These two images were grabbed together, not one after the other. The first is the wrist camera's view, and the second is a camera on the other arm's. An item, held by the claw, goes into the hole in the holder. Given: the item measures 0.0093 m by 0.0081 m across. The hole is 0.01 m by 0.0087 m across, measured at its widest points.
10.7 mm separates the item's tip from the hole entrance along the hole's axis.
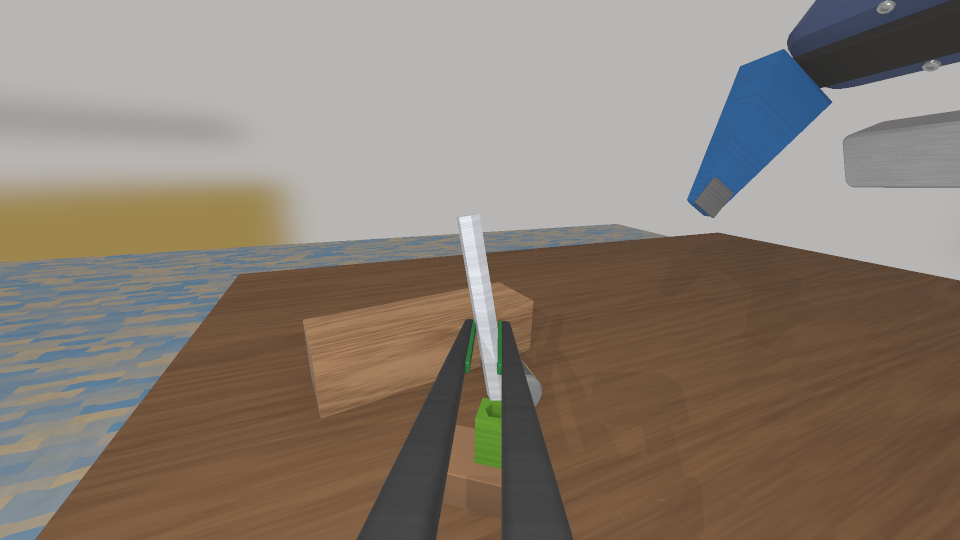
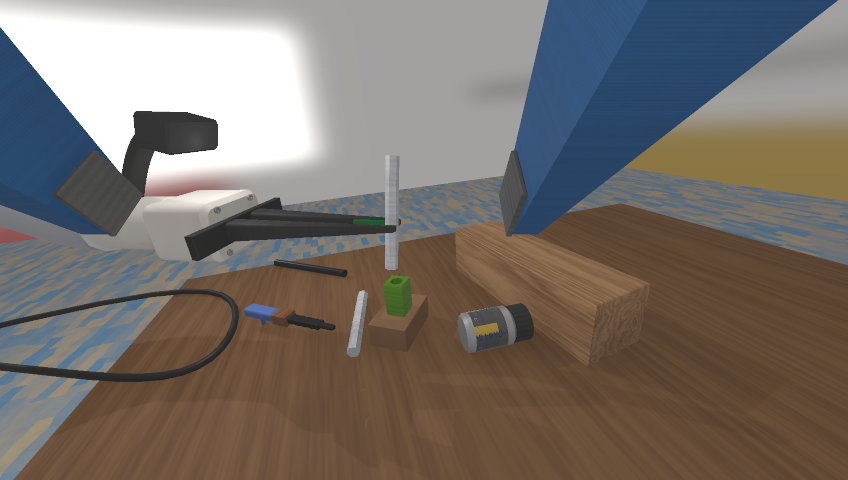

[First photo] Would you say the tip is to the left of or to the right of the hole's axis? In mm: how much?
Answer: 0.5 mm right

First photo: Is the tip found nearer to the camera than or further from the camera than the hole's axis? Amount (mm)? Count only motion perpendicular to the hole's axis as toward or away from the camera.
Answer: 2.5 mm nearer

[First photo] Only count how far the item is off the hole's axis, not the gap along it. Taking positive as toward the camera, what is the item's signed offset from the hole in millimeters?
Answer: +2.5 mm

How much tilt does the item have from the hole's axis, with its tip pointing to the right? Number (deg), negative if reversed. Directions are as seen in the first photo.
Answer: 10.7

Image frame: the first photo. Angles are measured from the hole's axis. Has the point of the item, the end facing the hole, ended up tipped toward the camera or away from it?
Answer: Toward the camera

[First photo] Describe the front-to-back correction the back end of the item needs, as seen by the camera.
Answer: Leaning toward the camera

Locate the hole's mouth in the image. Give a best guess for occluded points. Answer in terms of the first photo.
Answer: [495, 410]

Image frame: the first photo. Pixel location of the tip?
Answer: [497, 394]

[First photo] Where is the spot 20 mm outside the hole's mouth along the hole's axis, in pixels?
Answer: [497, 372]

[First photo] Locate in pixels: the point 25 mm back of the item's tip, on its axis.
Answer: [488, 341]

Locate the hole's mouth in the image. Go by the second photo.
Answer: [396, 281]

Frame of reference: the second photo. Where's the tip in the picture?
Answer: [391, 268]

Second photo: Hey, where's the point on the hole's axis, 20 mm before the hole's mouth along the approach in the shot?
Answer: [393, 256]

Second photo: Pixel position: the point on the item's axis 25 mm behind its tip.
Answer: [391, 234]

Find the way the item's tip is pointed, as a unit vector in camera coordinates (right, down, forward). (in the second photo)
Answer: [-0.03, 0.98, 0.20]

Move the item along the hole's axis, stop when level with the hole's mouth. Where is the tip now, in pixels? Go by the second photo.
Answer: [393, 281]

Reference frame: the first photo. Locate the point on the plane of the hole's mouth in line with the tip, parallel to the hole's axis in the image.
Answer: [496, 414]
